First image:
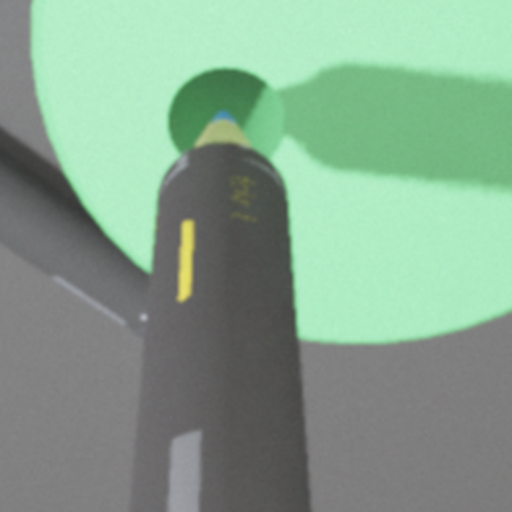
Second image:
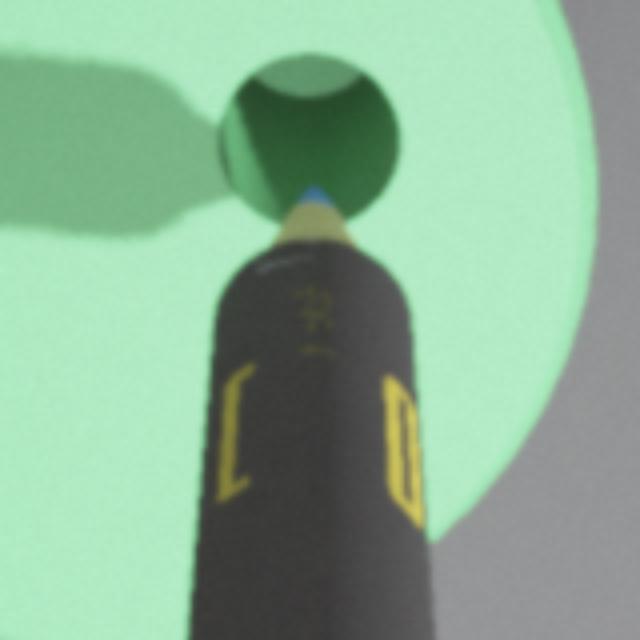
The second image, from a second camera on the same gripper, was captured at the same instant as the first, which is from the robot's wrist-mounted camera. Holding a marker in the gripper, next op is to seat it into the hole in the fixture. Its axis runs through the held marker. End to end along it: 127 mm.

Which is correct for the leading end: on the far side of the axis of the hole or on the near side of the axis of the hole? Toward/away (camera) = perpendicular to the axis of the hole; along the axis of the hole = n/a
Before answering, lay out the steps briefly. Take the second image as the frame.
The second image: leading end at x=314, y=197, hole at x=309, y=143
The first image: leading end at x=223, y=116, hole at x=226, y=122
Let g be the gap along the axis, d the offset away from the second image's camera, and s the offset to the right in the second image
s ≈ 0.3 mm
In the second image it looks 4.9 mm out along the axis: 0.34 g + 0.94 d = 4.9
In the first image it looks -0.8 mm out along the axis: 0.44 g - 0.9 d + 0.04 s = -0.8
Solving: g = 5.1 mm, d = 3.4 mm
So: far side

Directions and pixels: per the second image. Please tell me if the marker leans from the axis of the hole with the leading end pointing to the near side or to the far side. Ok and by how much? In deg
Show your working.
Leading end at x=314, y=197
50 mm back along its center line: x=312, y=465
If it were straight, that would be at x=319, y=441
The difference has a component of 24.7 px to the far side
At about 11.62 px/mm, that's 24.7 / 11.62 = 2.1 mm
Its back end leans asin(2.1 / 50) = 2° that way, so its leading end points to the near side
So: 2° to the near side

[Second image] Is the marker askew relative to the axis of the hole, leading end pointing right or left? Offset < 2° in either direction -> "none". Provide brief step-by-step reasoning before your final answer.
Leading end at x=314, y=197
50 mm back along its center line: x=312, y=465
If it were straight, that would be at x=319, y=441
The difference has a component of 8.4 px left
At about 13.03 px/mm, that's 8.4 / 13.03 = 0.6 mm
Its back end leans asin(0.6 / 50) = 1° that way, so its leading end points right
So: none
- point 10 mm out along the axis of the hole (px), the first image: x=225, y=154
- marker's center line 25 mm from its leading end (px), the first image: x=222, y=194
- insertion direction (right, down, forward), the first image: [0.01, -0.63, 0.78]
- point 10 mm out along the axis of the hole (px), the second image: x=310, y=182
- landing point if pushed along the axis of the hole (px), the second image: x=313, y=177
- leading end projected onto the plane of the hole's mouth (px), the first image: x=223, y=101

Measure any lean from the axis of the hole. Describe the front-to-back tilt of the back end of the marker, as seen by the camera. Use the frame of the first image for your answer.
Leaning toward the camera
